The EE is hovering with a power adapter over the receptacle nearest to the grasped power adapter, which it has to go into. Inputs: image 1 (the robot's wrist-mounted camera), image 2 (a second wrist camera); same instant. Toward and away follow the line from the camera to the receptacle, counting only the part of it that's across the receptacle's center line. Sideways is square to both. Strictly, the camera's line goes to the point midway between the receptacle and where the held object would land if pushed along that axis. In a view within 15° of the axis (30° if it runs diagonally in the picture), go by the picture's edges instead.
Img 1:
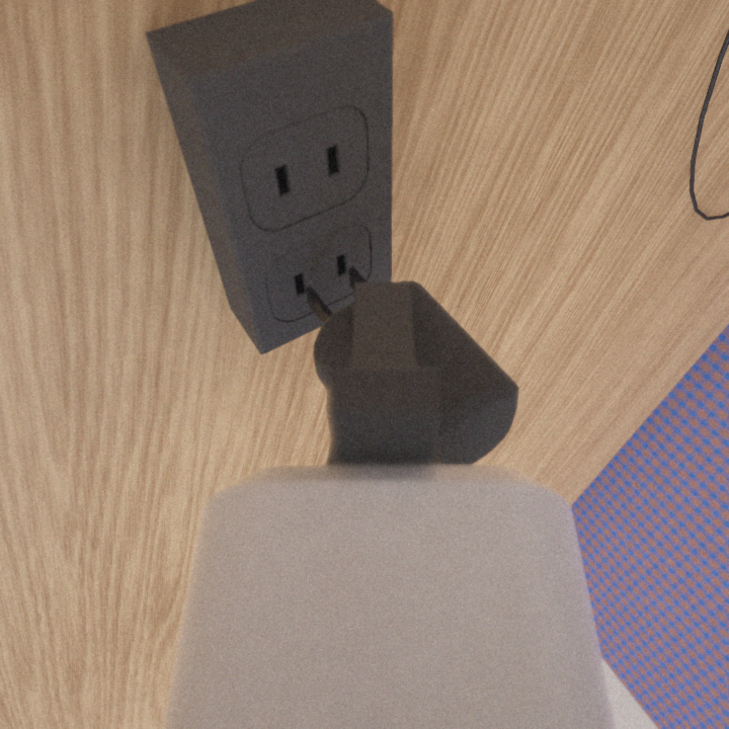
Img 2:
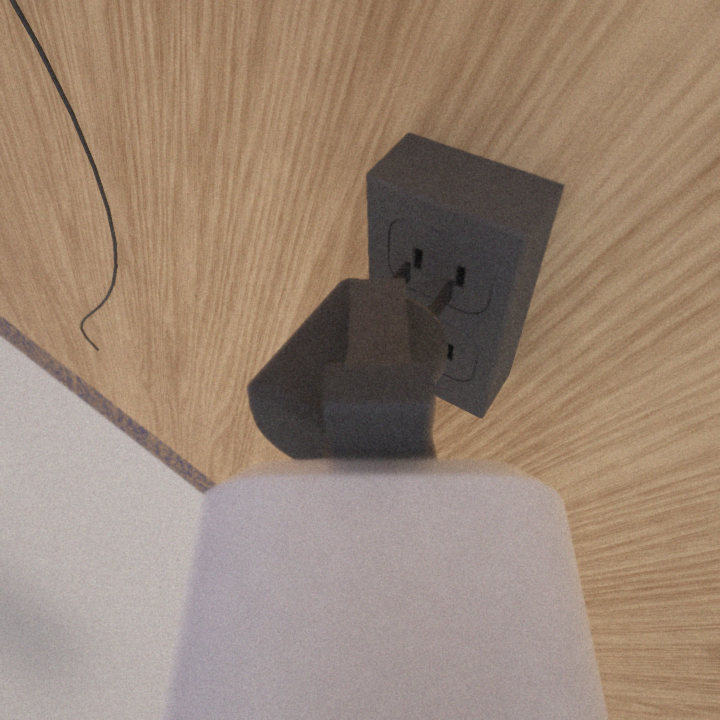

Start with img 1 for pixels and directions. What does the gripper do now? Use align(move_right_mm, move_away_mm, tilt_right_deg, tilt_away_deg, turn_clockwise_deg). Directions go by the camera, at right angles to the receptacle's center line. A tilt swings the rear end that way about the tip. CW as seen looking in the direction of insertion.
align(-0.1, 0.1, 0, 0, 0)

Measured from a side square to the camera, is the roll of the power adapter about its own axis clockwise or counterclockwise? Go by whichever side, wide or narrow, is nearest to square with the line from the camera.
clockwise

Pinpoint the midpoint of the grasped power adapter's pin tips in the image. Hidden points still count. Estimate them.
[330, 284]

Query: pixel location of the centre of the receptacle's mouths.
[321, 275]

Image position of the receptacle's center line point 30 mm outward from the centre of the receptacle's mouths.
[383, 349]

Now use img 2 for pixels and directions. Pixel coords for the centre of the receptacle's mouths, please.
[438, 268]

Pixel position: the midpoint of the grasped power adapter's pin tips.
[429, 278]

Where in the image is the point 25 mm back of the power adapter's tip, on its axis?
[379, 342]

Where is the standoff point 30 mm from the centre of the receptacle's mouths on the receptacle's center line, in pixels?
[378, 343]

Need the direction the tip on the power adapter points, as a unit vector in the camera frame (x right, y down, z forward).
[0.54, -0.69, 0.48]

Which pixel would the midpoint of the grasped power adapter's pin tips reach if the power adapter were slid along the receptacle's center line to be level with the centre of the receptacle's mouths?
[438, 268]

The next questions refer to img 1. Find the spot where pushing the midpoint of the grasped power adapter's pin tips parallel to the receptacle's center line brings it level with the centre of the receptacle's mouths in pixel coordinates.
[321, 274]

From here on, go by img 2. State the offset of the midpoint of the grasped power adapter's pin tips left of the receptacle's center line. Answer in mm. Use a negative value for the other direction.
0.0
